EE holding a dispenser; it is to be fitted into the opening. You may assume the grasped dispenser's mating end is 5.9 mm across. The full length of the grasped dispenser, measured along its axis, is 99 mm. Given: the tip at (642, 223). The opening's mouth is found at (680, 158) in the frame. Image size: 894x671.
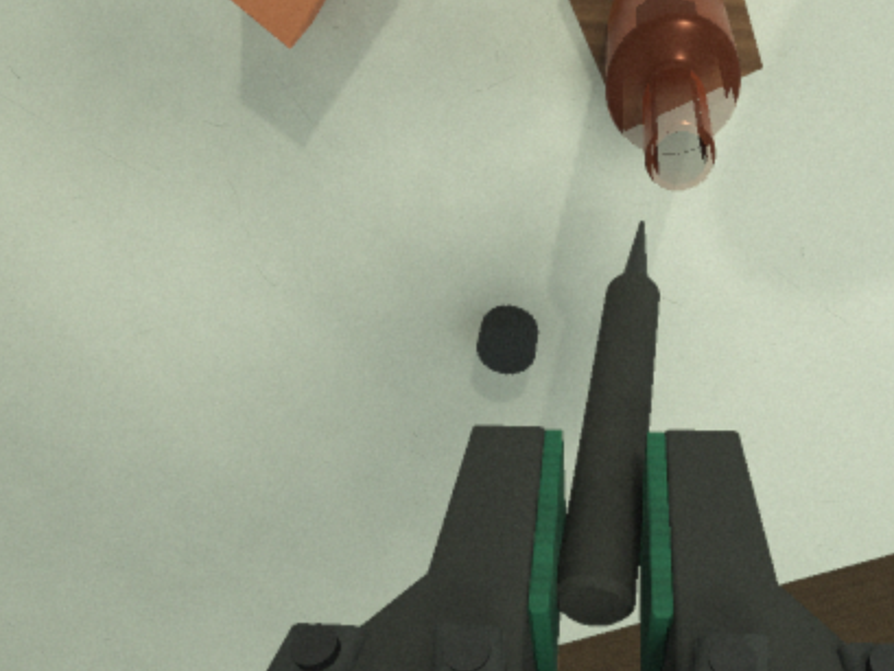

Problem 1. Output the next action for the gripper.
Swing the dispenser's back end 4 degrees right and 4 degrees away from the camera, pivoting on its tip. Move the dispenser 9.0 mm right and 8.8 mm toward the camera. Then push it straight in.
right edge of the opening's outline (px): (707, 155)
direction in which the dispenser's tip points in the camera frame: [0.13, -0.70, 0.70]
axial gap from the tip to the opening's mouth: 9.2 mm
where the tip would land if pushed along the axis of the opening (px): (641, 201)
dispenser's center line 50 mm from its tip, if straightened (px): (646, 376)
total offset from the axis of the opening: 12.6 mm
